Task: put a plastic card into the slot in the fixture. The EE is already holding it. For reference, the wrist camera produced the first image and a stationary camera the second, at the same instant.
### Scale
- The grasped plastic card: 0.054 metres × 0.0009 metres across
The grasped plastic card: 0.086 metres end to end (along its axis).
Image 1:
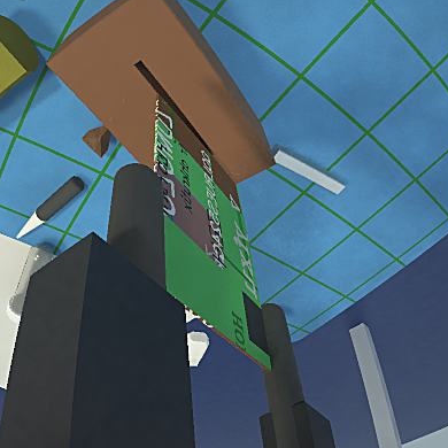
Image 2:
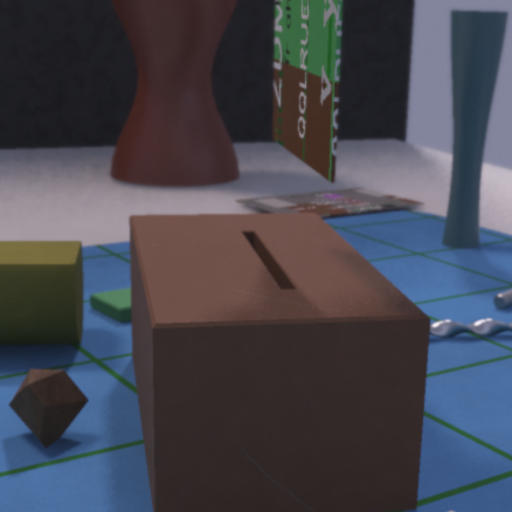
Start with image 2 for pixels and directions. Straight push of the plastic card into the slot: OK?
Not yet. Turn the plastic card 2° clockwise, as seen from its tail end. Shift the plastic card 7 mm left and 5 mm farther from the camera. Then push it straight in.
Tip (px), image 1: (200, 143)
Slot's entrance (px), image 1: (176, 111)
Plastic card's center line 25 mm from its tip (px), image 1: (205, 181)
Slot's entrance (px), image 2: (266, 256)
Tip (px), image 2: (300, 159)
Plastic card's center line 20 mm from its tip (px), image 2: (303, 68)
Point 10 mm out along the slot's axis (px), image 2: (267, 215)
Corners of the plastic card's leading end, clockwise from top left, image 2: (273, 140), (277, 140), (333, 181), (328, 181)
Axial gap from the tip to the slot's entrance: 24 mm
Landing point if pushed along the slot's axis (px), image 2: (297, 263)
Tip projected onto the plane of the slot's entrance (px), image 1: (197, 115)
